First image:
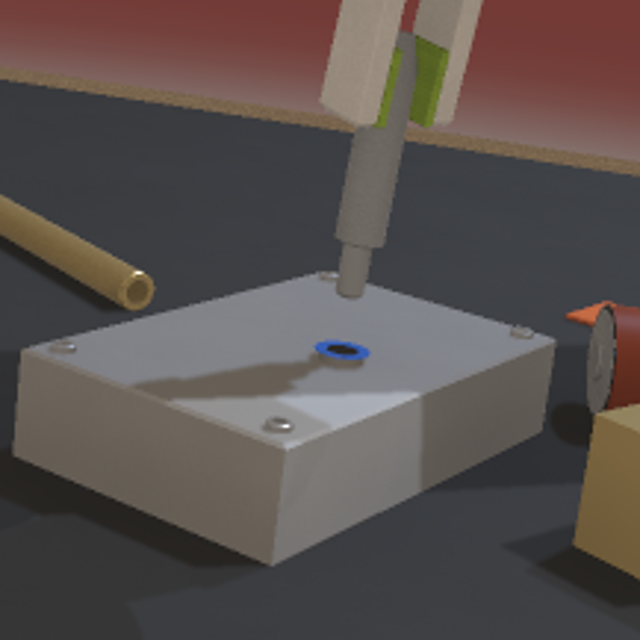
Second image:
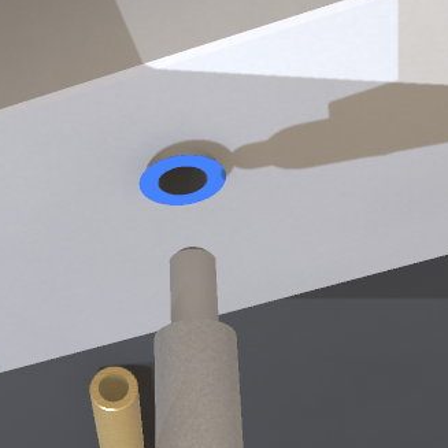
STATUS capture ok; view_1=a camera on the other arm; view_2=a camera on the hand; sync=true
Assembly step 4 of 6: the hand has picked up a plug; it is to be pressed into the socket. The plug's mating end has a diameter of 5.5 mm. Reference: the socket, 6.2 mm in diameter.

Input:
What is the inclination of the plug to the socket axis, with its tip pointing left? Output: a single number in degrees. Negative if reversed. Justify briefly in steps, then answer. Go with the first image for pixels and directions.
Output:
Tip at [348, 296]
50 mm back along its center line: [398, 37]
If it were straight, that would be at [381, 35]
The difference has a component of 16.5 px right
At about 5.44 px/mm, that's 16.5 / 5.44 = 3.0 mm
Its tail end leans asin(3.0 / 50) = 3° that way, so its tip points left
Final answer: +3
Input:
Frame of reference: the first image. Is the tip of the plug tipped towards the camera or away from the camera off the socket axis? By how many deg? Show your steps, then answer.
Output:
If it were straight, the plug would be seen about 75° from end-on
It's seen about 78° from end-on
Its tail end leans 78 - 75 = 3° away from the camera, so its tip points towards the camera
Final answer: 3° towards
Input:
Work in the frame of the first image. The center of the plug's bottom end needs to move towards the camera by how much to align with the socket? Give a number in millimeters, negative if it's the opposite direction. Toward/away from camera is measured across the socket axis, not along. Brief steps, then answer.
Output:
The first image: tip at [348, 296], socket at [342, 350]
The second image: tip at [192, 255], socket at [182, 180]
Let g be the gap along the axis, d the offset away from the first image's camera, and s the offset to the right in the first image
s ≈ -0.2 mm
In the first image it looks 10.3 mm out along the axis: 0.95 g + 0.3 d = 10.3
In the second image it looks 0.0 mm across the axis (right is positive): -0.68 d - 0.73 s = 0.0
Solving: g = 10.8 mm, d = 0.2 mm
Final answer: +0.2
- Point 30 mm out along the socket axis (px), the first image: [361, 198]
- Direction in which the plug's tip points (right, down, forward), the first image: [-0.17, 0.97, 0.19]
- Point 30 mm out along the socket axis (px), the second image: [212, 404]
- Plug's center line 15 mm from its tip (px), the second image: [196, 370]
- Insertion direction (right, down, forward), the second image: [-0.11, -0.81, 0.57]
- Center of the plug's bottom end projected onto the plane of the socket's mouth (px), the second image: [182, 181]
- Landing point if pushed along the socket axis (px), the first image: [341, 349]
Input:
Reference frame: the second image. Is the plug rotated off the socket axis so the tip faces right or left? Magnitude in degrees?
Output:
5° right
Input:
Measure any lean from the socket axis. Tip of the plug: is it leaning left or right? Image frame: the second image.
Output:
Right.
